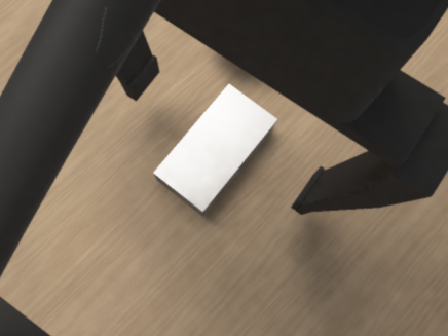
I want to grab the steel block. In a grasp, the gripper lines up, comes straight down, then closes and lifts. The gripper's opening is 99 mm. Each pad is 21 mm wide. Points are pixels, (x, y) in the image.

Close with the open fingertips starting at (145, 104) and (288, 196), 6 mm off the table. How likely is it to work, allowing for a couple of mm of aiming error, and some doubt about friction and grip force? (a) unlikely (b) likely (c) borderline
b
